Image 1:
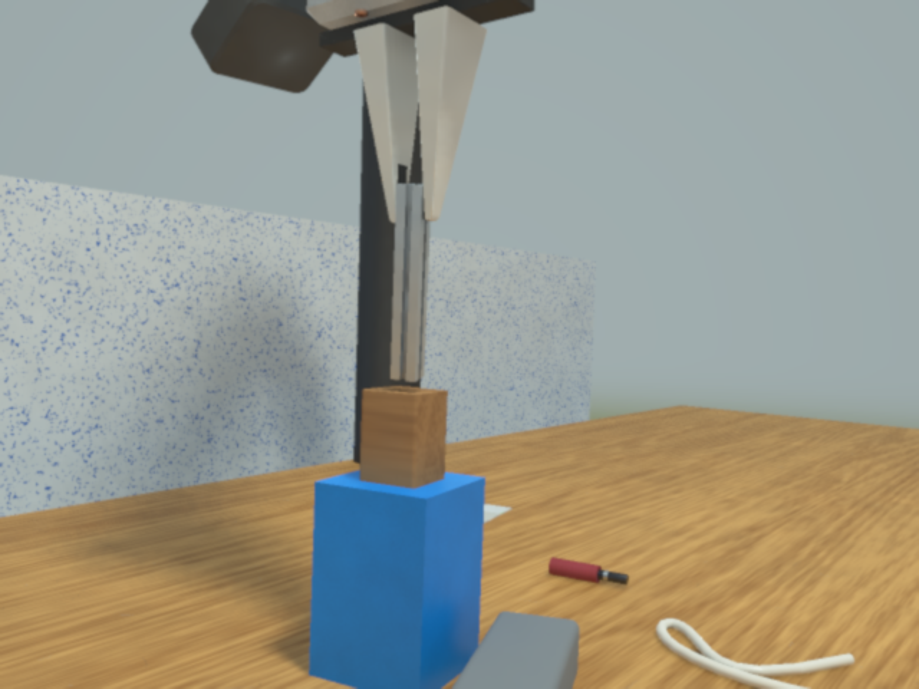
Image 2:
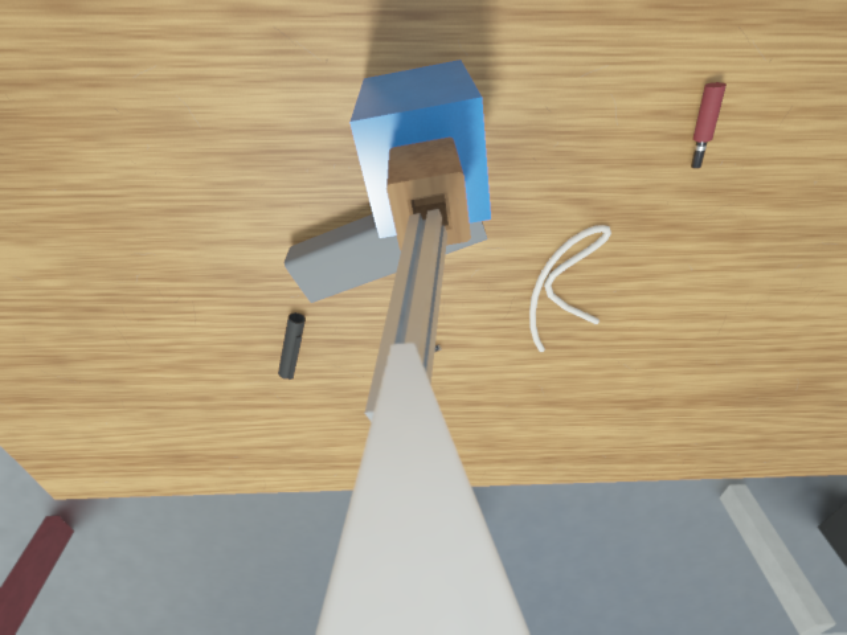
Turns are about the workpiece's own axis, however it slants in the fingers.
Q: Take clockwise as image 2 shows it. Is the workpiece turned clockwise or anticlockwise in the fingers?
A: Anticlockwise
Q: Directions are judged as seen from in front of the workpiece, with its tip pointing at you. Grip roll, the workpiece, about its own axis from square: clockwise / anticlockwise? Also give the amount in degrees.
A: 17° clockwise
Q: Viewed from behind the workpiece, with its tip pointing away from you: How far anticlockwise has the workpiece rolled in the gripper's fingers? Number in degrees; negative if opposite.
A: 17
